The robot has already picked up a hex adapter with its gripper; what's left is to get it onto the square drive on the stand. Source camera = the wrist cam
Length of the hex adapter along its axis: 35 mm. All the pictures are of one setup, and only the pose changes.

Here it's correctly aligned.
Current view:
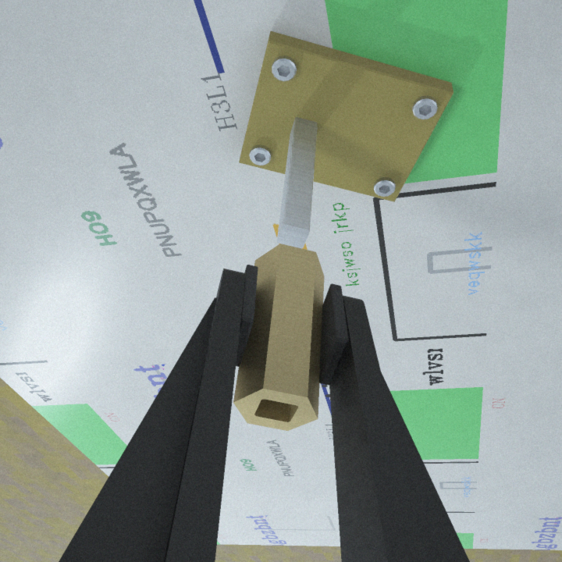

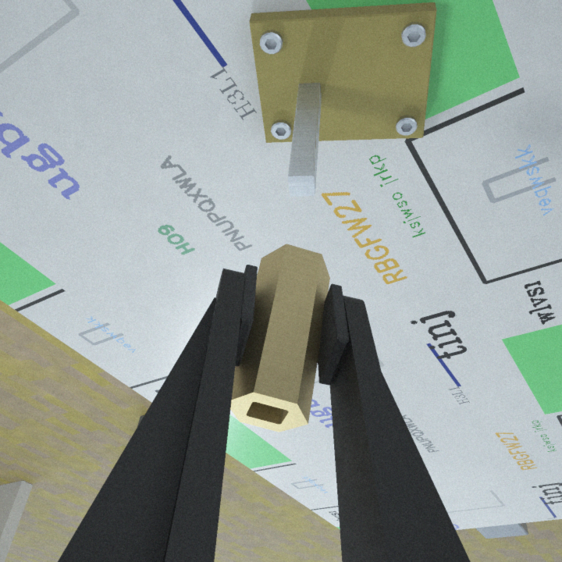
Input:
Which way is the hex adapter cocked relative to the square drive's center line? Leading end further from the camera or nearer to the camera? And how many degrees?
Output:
nearer, 3.0 deg
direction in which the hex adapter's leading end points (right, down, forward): [0.17, -0.78, 0.61]

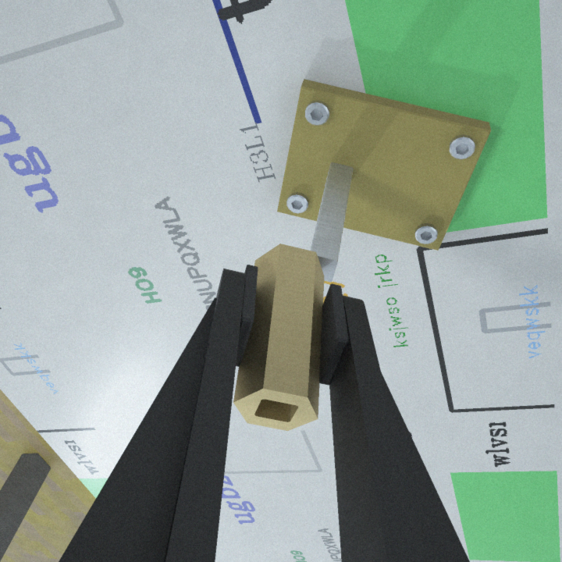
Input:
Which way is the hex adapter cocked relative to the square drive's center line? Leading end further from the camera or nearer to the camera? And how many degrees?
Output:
nearer, 8.5 deg
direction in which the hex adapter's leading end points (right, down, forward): [0.08, -0.75, 0.65]

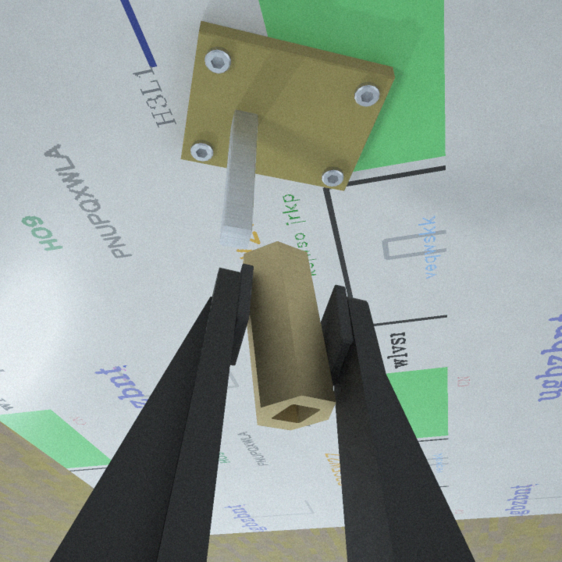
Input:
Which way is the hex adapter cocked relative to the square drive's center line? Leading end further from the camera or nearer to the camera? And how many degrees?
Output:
nearer, 2.7 deg
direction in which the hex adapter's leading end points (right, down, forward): [-0.12, -0.81, 0.58]

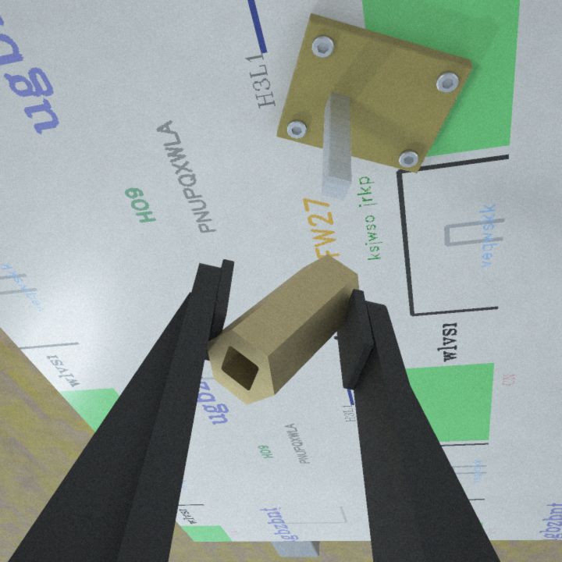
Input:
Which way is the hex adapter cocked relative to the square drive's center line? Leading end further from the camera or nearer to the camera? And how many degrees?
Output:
further, 18.9 deg
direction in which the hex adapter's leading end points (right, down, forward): [0.53, -0.41, 0.74]

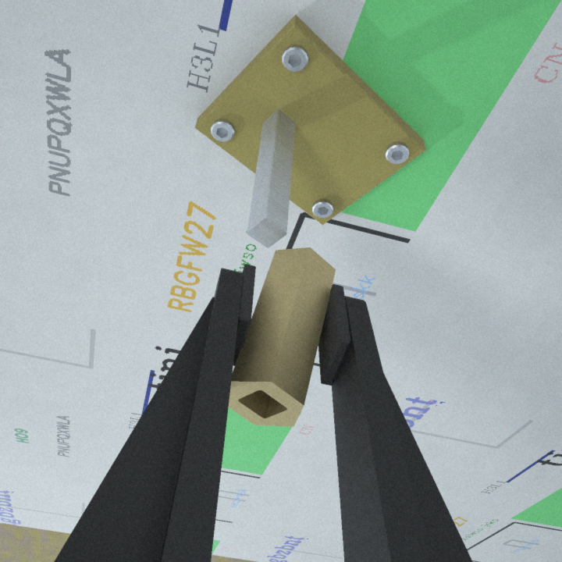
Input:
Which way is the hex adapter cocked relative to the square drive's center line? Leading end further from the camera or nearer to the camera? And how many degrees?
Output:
further, 1.9 deg
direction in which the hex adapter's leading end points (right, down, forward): [0.22, -0.69, 0.68]

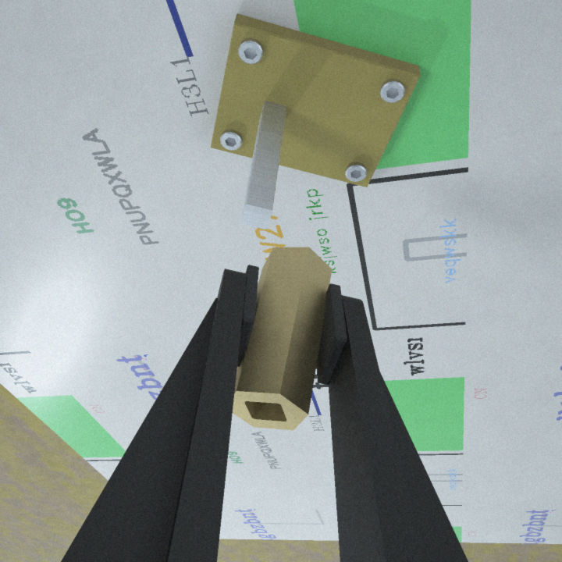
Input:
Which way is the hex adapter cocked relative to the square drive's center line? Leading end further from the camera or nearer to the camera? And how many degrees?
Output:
nearer, 1.8 deg
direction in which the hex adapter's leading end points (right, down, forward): [0.18, -0.76, 0.63]

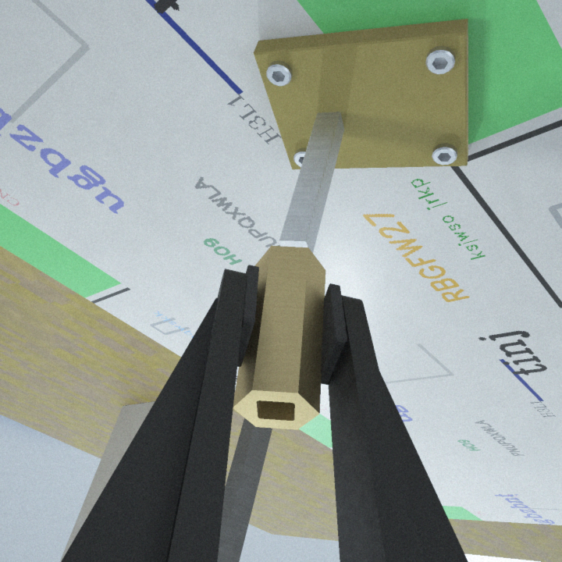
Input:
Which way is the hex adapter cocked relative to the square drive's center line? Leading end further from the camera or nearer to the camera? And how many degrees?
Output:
further, 9.3 deg
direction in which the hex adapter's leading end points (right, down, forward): [0.08, -0.75, 0.65]
